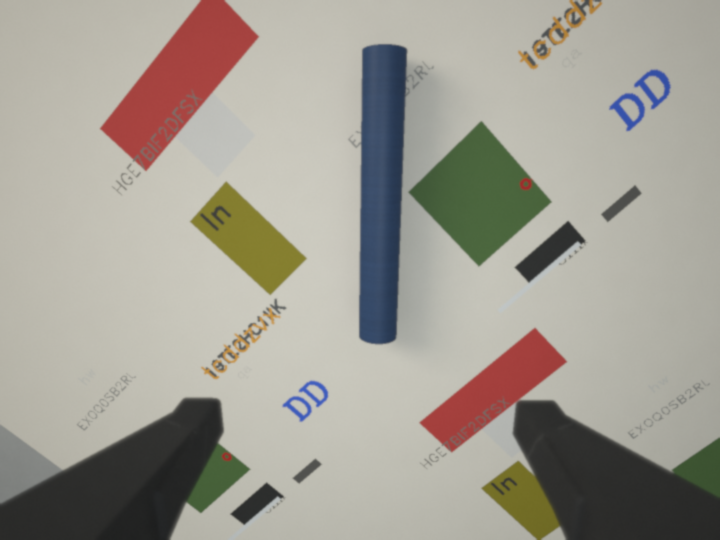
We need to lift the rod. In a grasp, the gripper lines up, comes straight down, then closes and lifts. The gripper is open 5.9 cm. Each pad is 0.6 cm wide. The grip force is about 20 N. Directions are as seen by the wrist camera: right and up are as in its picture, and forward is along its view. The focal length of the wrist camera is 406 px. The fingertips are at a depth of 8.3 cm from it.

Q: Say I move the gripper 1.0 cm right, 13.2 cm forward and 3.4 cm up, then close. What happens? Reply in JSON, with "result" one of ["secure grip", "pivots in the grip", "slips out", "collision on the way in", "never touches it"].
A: {"result": "slips out"}

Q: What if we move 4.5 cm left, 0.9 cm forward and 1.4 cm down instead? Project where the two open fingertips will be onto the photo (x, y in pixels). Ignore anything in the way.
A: (41, 460) and (299, 462)
